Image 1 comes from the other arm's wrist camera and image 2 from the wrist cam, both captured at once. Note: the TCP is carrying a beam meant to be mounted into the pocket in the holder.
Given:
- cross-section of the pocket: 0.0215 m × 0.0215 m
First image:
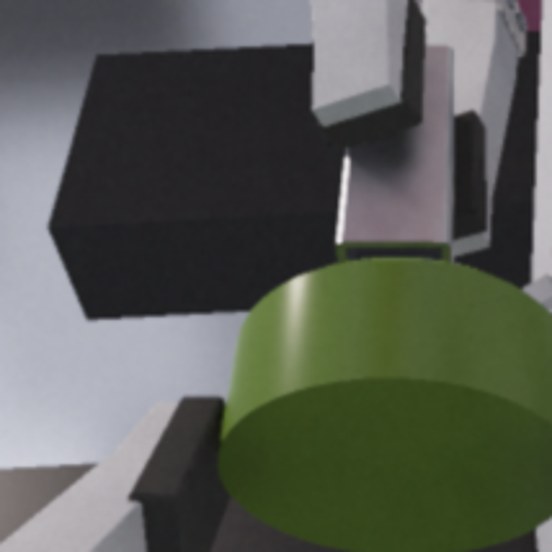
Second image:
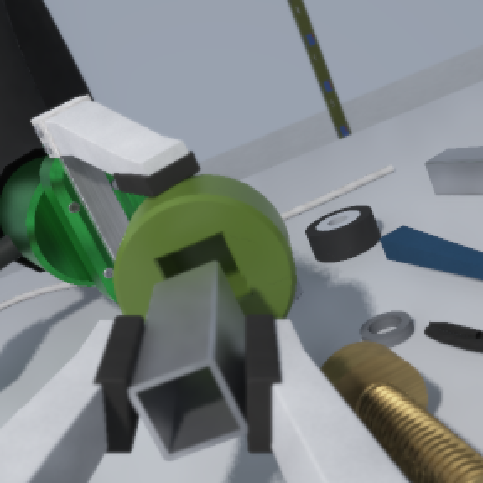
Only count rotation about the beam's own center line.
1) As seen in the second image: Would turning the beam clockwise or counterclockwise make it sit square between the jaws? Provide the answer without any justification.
clockwise

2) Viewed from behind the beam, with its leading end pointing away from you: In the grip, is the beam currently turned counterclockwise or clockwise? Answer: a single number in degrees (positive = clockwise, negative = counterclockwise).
-23

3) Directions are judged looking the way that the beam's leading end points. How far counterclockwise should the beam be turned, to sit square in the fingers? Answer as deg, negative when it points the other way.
-23

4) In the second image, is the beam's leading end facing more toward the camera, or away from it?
away

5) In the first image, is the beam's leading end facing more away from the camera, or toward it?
toward
